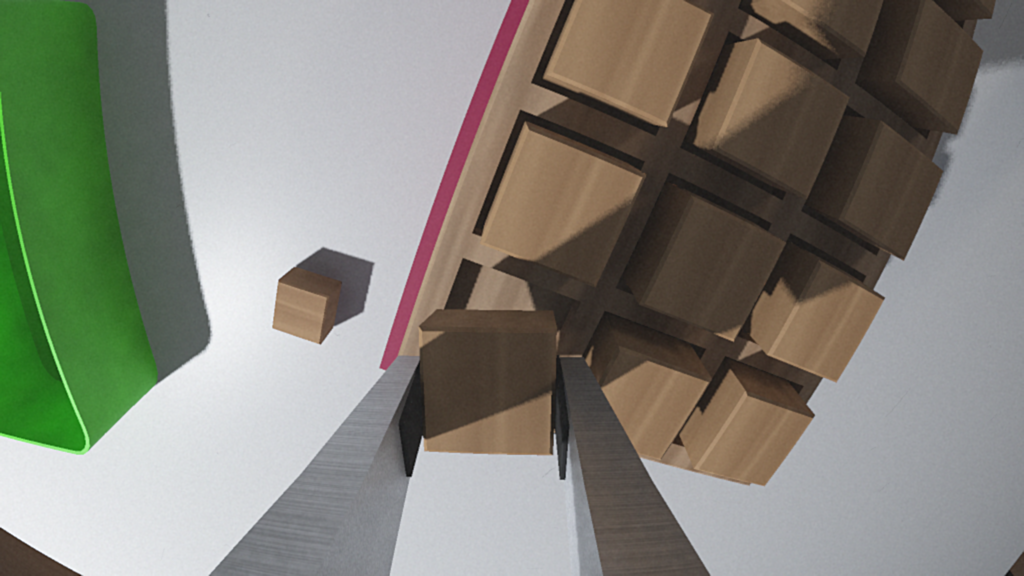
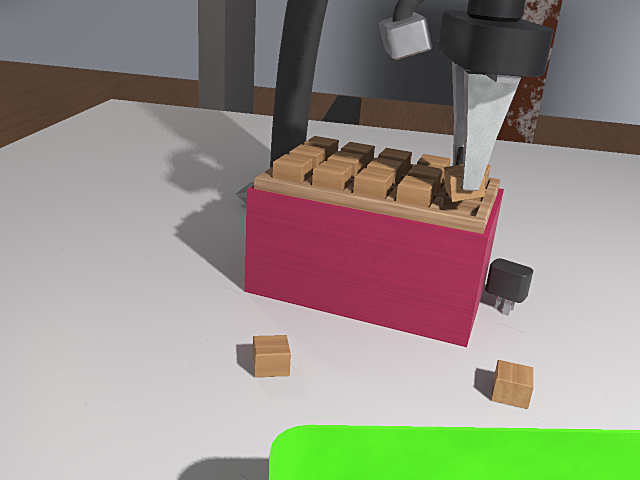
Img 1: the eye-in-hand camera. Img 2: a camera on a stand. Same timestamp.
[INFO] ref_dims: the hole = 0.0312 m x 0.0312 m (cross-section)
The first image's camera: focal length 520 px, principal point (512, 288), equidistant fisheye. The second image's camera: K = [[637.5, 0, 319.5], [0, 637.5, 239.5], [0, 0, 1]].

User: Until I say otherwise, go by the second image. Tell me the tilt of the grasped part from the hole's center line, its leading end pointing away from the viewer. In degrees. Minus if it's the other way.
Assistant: 5

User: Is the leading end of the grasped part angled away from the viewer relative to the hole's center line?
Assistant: yes

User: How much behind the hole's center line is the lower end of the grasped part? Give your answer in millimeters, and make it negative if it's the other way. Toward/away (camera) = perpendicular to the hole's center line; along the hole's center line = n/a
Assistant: -0.2

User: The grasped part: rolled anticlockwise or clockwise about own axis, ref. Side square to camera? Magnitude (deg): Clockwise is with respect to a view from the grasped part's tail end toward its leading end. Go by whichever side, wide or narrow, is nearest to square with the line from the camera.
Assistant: 11° anticlockwise

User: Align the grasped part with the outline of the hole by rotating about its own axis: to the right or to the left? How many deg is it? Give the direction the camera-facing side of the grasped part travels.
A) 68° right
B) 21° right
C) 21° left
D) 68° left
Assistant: C

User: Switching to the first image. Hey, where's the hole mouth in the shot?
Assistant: (500, 333)

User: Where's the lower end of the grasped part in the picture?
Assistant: (494, 365)

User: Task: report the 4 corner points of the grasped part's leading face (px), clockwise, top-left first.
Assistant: (441, 312), (549, 313), (547, 415), (443, 413)

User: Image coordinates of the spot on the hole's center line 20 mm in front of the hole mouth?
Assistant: (497, 373)

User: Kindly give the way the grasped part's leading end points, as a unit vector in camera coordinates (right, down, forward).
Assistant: [0.04, -0.13, 0.99]

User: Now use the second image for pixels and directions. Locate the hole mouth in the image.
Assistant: (459, 206)

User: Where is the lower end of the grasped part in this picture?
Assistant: (464, 193)

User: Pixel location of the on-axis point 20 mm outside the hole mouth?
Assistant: (463, 183)

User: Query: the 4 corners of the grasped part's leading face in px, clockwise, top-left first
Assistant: (446, 190), (476, 185), (484, 197), (452, 202)

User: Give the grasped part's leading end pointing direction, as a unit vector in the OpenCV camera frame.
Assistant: [0.16, 0.89, 0.44]

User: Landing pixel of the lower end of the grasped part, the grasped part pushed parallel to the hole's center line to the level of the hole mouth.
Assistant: (462, 207)

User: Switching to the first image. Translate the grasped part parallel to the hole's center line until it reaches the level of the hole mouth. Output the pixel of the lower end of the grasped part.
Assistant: (496, 342)
